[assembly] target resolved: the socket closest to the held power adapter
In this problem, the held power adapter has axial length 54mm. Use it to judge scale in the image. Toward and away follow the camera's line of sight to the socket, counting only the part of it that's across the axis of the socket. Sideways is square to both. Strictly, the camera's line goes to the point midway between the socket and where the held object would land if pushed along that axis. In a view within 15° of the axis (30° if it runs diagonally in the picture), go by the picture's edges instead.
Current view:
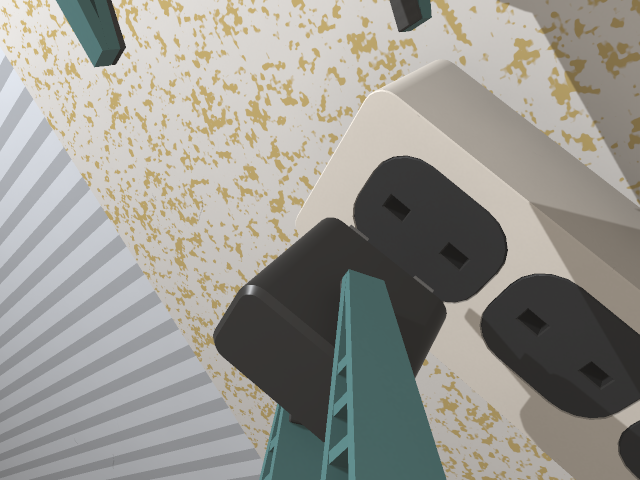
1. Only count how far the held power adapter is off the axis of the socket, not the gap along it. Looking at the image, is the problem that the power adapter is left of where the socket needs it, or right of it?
It's left of it.
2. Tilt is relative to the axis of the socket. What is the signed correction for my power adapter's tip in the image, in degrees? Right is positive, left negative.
3°
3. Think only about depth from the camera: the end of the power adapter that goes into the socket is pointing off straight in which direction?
Away from the camera
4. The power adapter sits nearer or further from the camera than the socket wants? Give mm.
Further, 1.8 mm.
